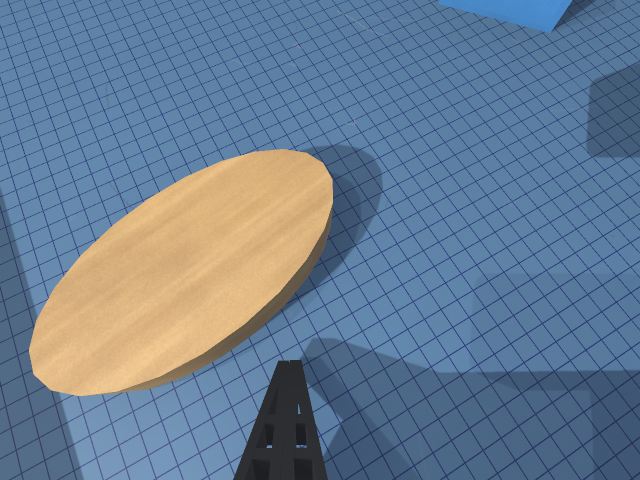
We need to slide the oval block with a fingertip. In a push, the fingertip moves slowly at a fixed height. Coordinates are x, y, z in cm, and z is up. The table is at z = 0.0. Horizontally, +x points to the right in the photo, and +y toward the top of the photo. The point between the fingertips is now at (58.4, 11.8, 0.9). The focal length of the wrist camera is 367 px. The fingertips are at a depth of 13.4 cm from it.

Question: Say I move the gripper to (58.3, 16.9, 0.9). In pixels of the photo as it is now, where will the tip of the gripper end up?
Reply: (291, 238)

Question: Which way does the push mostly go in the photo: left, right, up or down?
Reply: up

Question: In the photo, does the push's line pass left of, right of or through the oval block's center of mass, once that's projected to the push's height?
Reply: Right of it

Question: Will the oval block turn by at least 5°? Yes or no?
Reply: Yes

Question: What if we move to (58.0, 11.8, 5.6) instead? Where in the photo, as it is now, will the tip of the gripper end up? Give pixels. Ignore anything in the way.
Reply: (260, 366)

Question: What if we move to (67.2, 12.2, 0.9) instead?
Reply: (526, 356)
